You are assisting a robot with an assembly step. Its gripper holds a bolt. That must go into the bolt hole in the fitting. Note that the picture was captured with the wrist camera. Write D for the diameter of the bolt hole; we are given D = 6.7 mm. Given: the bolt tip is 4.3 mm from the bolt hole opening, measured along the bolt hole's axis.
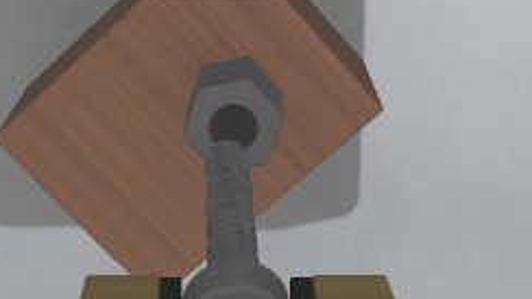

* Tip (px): [227, 159]

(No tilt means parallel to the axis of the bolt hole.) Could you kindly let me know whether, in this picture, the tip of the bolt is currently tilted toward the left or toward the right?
The tip is tilted toward the left.
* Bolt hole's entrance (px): [233, 128]

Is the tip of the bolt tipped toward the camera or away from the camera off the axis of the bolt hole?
Toward

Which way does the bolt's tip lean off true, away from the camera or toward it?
Toward
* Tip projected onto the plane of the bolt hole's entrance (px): [227, 149]

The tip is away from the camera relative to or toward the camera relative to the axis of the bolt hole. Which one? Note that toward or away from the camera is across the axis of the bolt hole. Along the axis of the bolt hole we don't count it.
Away
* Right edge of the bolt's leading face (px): [248, 159]
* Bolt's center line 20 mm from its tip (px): [231, 229]
